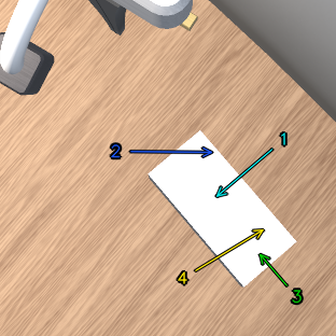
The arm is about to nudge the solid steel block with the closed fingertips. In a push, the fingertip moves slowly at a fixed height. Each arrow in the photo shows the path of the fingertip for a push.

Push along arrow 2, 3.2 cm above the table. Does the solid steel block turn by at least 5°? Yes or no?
Yes
